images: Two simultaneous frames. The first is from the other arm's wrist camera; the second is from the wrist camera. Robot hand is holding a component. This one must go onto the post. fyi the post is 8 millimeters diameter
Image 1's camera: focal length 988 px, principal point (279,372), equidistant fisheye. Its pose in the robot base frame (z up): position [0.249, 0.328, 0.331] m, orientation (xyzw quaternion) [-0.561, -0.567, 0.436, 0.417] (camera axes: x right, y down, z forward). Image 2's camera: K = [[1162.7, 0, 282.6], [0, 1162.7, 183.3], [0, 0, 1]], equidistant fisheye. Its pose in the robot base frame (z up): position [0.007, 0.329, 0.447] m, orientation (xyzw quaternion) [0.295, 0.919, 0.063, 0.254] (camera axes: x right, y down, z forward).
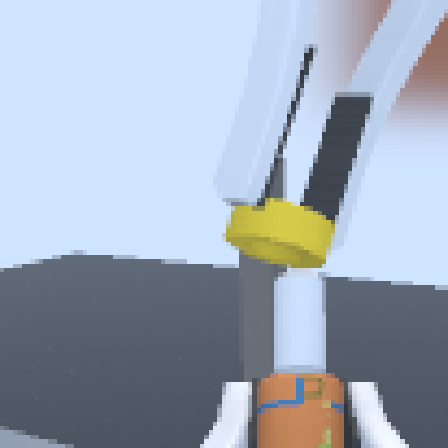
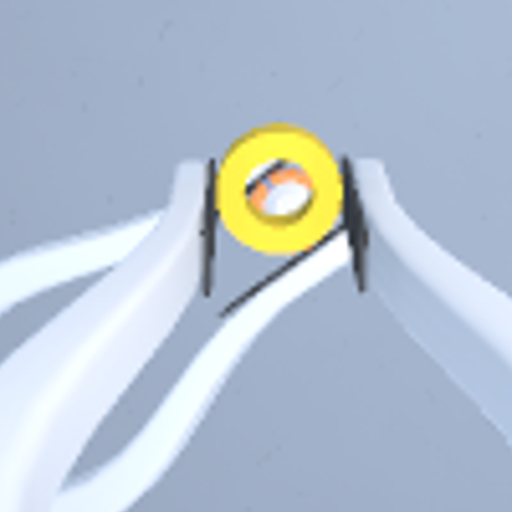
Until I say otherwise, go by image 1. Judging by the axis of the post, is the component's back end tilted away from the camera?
No

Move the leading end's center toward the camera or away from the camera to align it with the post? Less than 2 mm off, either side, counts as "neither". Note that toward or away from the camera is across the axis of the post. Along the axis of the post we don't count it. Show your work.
Leading end at (274,252), post at (299,272)
Gap along the axis ≈ 3.9 mm
Pushed straight on, it lands at (274,274)
Its miss has a component of 2.0 px away from the camera
Scale that way ≈ 2.23 px/mm
Offset = 2.0 / 2.23 = 0.9 mm
Answer: neither

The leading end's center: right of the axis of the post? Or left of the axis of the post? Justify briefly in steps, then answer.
Leading end at (274,252), post at (299,272)
Gap along the axis ≈ 3.9 mm
Pushed straight on, it lands at (274,274)
Its miss has a component of 25.1 px left
Scale that way ≈ 6.19 px/mm
Offset = 25.1 / 6.19 = 4.1 mm
Answer: Left

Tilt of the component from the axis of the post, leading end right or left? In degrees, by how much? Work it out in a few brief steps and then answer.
Leading end at (274,252)
10 mm back along its center line: (289,194)
If it were straight, that would be at (274,196)
The difference has a component of 15.2 px right
At about 6.02 px/mm, that's 15.2 / 6.02 = 2.5 mm
Its back end leans asin(2.5 / 10) = 14° that way, so its leading end points left
Answer: 14° left

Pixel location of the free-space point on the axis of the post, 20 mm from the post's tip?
(298,161)

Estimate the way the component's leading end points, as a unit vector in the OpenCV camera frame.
[-0.25, 0.96, -0.11]

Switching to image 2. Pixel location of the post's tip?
(290,209)

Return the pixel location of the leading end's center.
(278,182)

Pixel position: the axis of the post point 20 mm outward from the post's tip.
(289,207)

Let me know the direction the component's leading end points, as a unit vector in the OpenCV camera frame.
[-0.03, -0.25, 0.97]

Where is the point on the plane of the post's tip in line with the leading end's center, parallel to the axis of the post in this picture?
(278,183)
